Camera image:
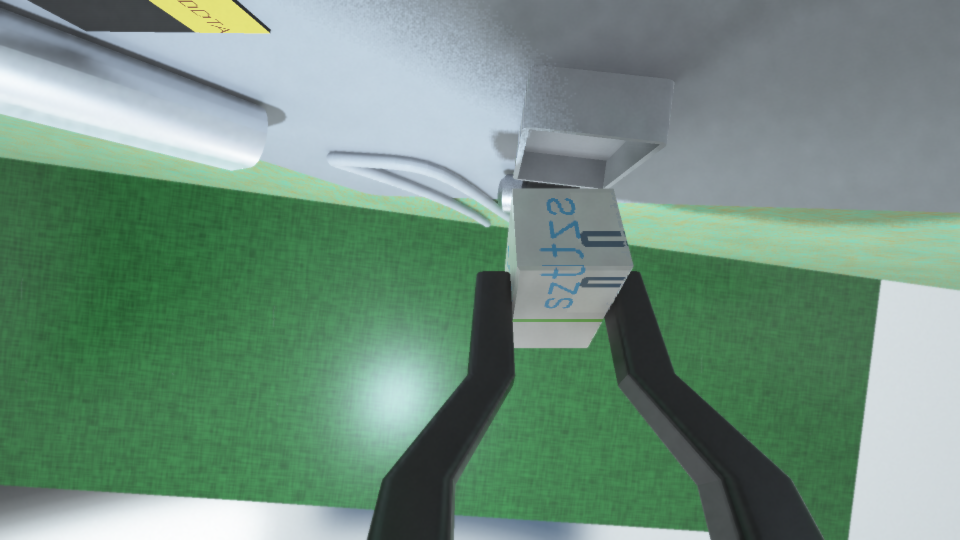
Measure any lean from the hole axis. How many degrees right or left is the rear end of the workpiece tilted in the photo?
12° right.
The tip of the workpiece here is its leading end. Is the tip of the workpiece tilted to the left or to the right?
The tip is tilted to the left.
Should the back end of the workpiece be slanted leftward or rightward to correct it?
It should be slanted leftward.
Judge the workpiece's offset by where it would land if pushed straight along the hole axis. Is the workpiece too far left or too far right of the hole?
left
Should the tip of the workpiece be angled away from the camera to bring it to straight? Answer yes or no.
no
